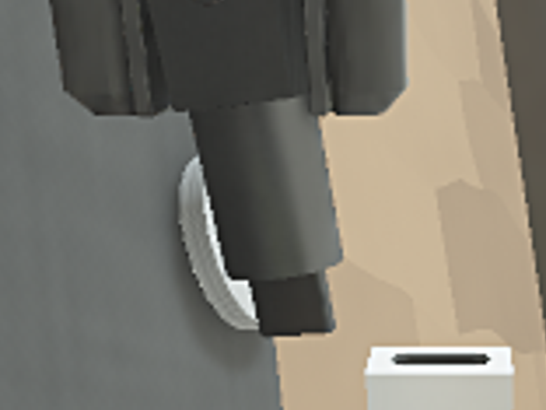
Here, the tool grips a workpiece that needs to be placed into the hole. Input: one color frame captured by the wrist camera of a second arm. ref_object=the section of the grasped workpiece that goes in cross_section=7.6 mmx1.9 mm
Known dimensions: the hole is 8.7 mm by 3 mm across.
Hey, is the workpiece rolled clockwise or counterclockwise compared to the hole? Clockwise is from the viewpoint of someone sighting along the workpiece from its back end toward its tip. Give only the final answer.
clockwise
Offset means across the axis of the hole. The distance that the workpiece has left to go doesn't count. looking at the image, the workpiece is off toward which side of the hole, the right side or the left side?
the left side
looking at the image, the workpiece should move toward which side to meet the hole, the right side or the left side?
the right side
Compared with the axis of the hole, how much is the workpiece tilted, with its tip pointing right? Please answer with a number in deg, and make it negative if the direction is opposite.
7
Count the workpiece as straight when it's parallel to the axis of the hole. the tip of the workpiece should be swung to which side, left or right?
left
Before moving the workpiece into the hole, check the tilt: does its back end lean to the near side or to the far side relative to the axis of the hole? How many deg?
1° to the far side
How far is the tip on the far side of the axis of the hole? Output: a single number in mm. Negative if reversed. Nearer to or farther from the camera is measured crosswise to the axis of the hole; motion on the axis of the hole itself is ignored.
3.0
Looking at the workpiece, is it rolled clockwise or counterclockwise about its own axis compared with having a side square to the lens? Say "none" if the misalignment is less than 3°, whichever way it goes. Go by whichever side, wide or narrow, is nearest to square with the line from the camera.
clockwise
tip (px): (298, 332)
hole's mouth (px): (440, 359)
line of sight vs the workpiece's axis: 75°
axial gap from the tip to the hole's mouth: 2.0 mm
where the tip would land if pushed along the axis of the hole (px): (299, 353)
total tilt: 7°
